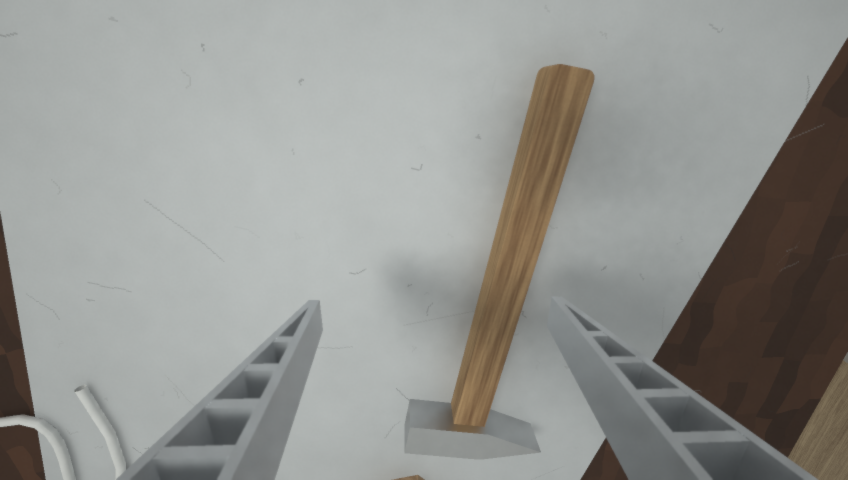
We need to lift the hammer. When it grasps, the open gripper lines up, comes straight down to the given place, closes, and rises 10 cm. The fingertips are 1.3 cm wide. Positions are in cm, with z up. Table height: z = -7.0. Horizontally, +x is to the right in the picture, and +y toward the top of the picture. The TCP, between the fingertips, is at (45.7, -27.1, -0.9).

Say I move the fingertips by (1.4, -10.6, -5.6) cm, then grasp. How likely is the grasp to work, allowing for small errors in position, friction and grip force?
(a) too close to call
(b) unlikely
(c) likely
c
